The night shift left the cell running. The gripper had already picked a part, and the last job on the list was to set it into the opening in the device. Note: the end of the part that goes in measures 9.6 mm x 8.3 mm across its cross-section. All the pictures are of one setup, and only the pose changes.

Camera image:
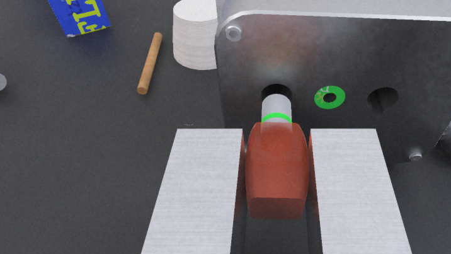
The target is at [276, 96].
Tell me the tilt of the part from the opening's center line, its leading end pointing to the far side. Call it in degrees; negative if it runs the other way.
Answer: 0.0
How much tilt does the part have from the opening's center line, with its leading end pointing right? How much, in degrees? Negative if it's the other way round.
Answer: 0.2
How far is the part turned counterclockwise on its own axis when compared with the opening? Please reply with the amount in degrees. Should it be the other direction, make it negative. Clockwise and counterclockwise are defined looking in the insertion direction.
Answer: 0.0
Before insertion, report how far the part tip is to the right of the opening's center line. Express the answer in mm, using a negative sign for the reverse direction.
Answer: 0.0
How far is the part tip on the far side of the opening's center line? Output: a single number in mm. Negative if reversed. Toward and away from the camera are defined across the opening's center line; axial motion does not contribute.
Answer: -0.2
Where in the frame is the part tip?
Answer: [276, 104]
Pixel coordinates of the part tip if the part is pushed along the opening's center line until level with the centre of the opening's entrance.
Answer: [276, 95]
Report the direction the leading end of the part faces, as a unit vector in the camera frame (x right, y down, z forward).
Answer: [0.00, -0.74, 0.68]

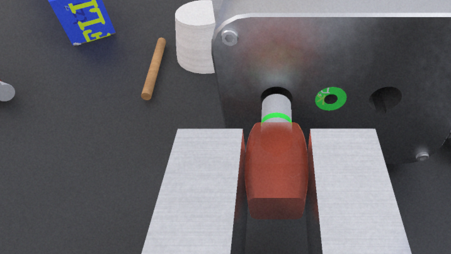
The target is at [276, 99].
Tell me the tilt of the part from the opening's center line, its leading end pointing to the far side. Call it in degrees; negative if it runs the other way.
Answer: 0.0
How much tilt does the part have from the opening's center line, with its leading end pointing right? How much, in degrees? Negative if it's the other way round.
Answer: 0.0
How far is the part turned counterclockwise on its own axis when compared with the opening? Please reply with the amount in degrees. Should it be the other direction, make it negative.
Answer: 0.0
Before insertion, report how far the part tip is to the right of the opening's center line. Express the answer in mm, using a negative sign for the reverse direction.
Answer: 0.0
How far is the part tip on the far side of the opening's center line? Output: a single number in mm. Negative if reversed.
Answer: 0.0
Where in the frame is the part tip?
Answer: [276, 104]
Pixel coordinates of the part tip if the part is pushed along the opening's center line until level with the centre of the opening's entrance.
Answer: [276, 99]
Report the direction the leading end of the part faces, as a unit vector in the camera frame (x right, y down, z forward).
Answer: [0.00, -0.74, 0.68]

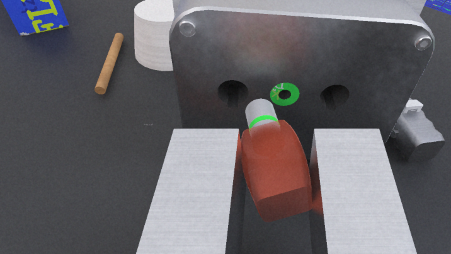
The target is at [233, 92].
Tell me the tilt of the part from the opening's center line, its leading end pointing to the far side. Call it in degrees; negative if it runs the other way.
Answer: 3.9
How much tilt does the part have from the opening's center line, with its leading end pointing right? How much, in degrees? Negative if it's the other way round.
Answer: -8.2
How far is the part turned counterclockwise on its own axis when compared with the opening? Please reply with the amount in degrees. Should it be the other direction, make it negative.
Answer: 15.6
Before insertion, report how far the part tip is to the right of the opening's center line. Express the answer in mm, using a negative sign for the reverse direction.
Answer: 7.8
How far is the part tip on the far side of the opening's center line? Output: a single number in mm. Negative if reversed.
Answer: 0.2
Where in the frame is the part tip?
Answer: [259, 109]
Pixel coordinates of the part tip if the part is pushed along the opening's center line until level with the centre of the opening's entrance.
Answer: [258, 93]
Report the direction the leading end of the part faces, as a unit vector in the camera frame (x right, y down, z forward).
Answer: [-0.21, -0.66, 0.72]

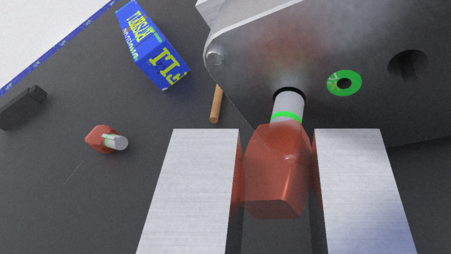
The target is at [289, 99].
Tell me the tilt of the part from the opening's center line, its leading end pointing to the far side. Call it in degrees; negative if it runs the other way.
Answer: -2.4
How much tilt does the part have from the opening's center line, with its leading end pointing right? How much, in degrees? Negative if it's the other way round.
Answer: 4.7
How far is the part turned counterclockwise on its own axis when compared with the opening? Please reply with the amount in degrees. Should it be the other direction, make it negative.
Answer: -2.1
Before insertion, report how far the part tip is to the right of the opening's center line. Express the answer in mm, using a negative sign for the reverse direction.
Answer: 0.2
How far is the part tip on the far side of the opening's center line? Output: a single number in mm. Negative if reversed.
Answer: 0.2
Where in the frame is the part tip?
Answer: [289, 100]
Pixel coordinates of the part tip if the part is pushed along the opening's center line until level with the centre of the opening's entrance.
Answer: [290, 99]
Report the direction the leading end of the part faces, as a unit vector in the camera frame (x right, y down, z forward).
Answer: [0.16, -0.78, 0.61]

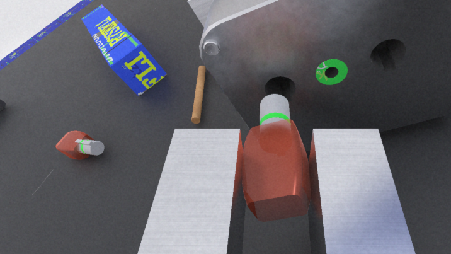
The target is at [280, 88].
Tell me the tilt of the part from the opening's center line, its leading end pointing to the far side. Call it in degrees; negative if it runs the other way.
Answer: 0.0
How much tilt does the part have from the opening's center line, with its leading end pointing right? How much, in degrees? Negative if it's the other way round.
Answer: -0.9
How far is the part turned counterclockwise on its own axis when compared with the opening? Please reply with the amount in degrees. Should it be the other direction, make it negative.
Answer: -4.8
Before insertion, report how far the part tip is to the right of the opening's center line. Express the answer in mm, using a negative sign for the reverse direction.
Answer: -1.8
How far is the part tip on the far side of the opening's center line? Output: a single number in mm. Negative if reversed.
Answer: 0.1
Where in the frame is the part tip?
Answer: [274, 104]
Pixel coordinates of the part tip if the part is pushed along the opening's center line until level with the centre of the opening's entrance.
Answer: [274, 89]
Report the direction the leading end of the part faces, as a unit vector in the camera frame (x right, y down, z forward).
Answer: [-0.03, -0.74, 0.68]
